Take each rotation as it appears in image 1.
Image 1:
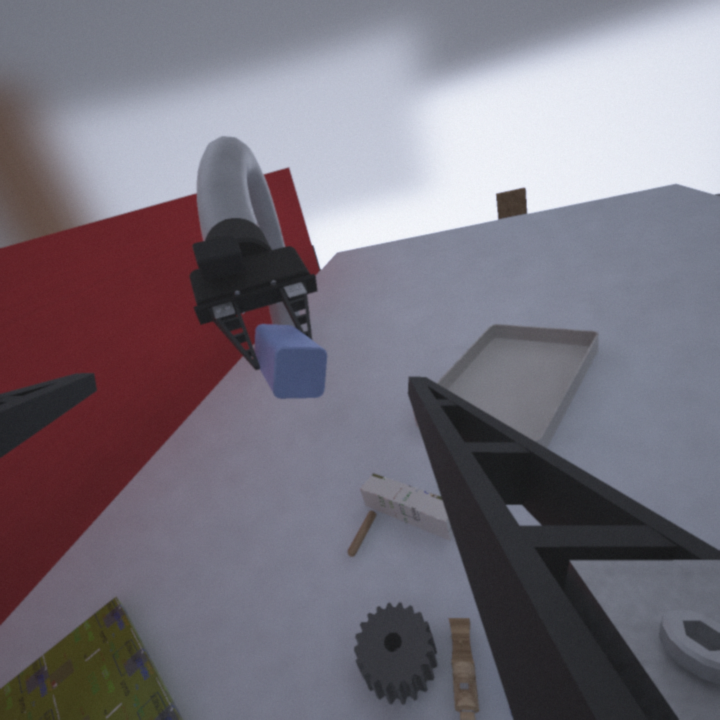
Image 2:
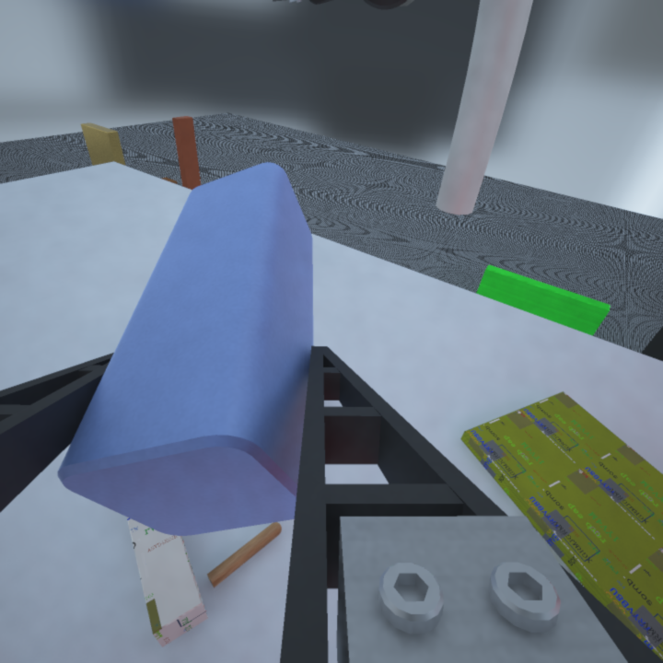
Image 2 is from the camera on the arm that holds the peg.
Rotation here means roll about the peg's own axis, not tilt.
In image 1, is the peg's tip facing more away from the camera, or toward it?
Toward

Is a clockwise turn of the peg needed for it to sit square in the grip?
No
